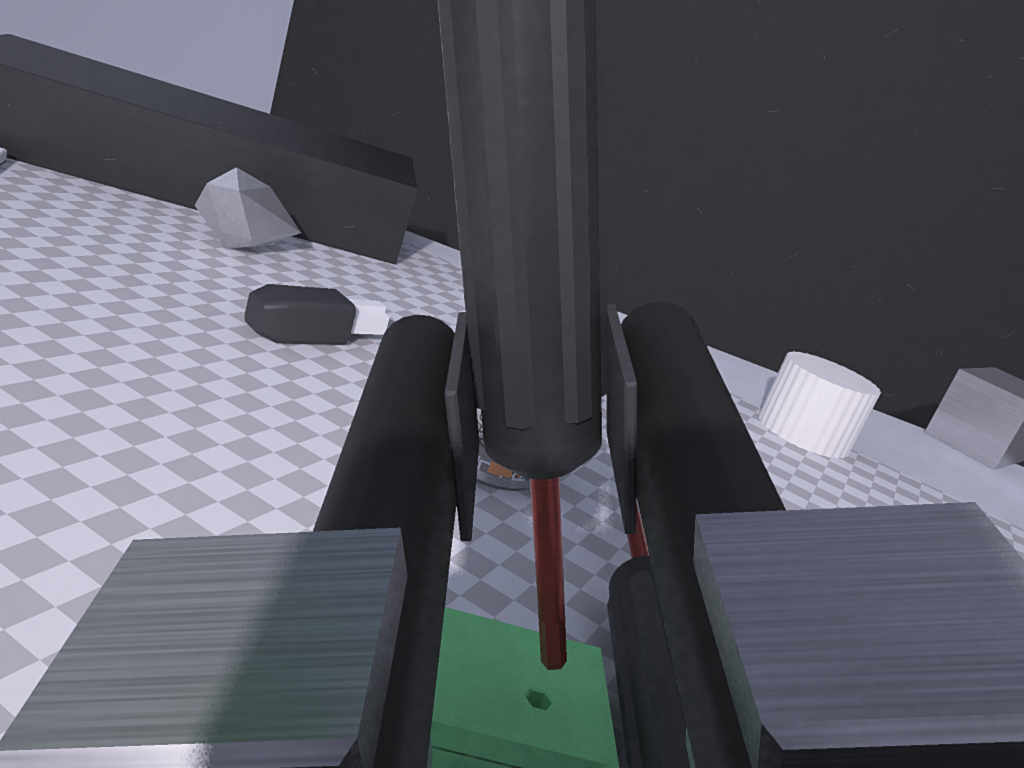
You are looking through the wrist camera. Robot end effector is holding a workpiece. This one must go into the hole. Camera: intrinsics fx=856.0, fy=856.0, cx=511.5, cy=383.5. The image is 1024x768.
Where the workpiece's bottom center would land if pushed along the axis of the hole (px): (538, 700)
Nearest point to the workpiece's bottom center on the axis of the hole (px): (555, 660)
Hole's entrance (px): (539, 698)
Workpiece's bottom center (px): (554, 662)

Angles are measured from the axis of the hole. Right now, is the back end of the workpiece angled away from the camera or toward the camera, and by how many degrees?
Toward the camera, 12 degrees

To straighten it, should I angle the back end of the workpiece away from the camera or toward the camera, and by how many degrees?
Away from the camera, 12 degrees

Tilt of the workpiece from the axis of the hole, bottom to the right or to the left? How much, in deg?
19° right
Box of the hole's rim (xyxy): [527, 688, 551, 708]
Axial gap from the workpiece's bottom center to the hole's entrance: 8.0 mm
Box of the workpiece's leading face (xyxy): [541, 654, 566, 671]
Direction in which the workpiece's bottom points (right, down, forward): [0.06, 0.89, 0.44]
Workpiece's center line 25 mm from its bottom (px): (547, 535)

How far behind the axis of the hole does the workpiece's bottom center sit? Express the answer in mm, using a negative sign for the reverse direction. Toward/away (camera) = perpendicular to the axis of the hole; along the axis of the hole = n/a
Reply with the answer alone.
-0.6
